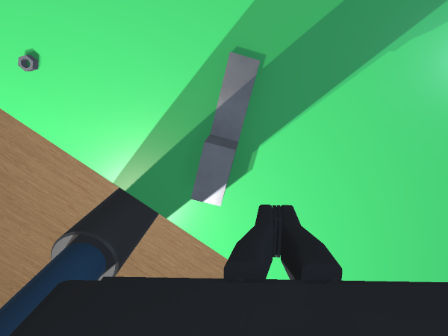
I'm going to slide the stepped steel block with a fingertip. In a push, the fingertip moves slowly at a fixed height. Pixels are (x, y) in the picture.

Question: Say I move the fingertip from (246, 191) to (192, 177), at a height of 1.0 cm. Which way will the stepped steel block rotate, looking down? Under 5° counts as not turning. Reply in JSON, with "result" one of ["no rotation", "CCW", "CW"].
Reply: {"result": "CW"}
